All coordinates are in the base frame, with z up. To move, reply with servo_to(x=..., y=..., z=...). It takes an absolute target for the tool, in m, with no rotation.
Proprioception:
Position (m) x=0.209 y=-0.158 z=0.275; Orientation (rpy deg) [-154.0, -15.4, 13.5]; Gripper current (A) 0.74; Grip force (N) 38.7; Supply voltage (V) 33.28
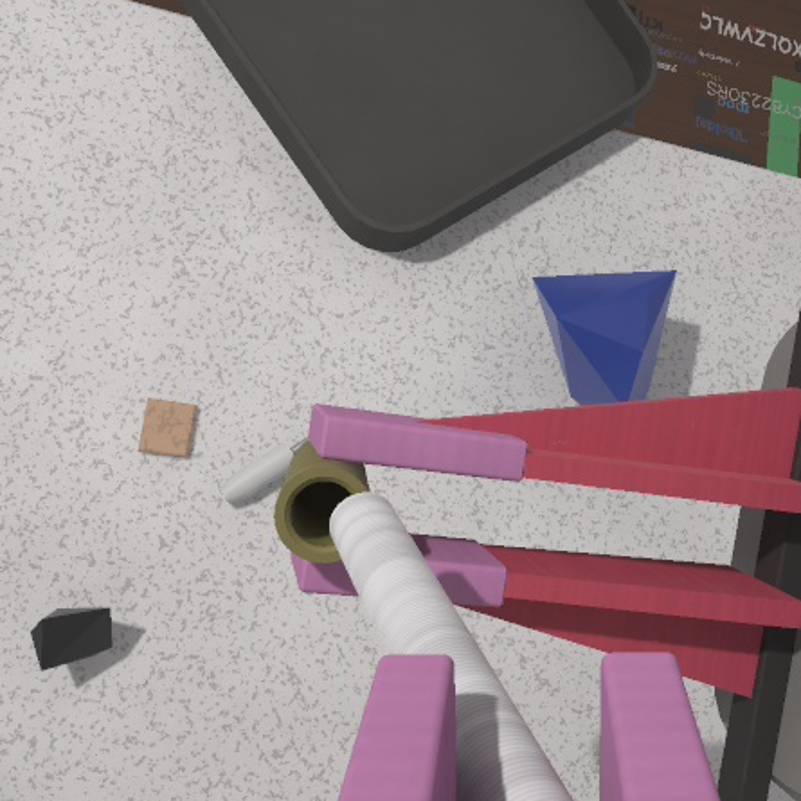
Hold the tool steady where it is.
servo_to(x=0.209, y=-0.158, z=0.275)
